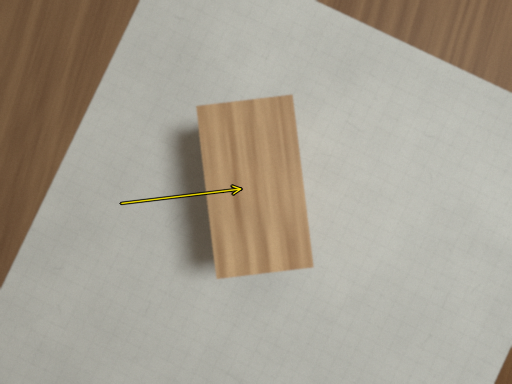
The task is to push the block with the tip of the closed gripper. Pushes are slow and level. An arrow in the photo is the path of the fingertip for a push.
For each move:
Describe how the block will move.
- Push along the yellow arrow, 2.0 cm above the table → It slides along with almost no turn.
